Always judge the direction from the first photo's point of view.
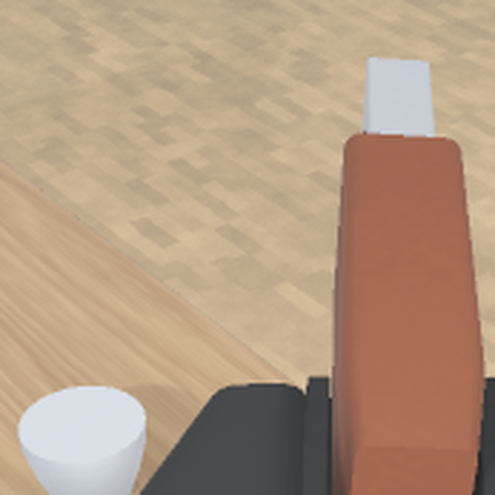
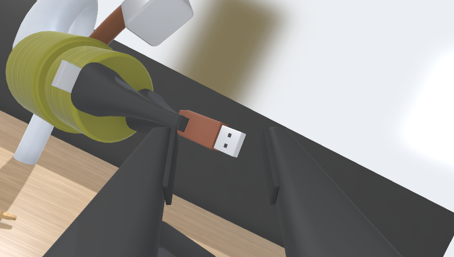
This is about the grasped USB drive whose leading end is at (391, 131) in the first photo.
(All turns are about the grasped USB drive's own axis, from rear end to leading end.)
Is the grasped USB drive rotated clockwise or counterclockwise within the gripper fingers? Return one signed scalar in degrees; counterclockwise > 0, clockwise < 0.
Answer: -4

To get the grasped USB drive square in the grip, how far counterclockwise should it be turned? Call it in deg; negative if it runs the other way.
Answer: +4

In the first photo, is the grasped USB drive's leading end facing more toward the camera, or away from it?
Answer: away
